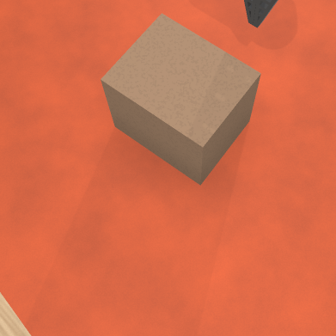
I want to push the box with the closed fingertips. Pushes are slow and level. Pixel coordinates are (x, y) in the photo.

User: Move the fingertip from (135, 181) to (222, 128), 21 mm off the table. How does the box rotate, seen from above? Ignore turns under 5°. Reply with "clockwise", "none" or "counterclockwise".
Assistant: counterclockwise
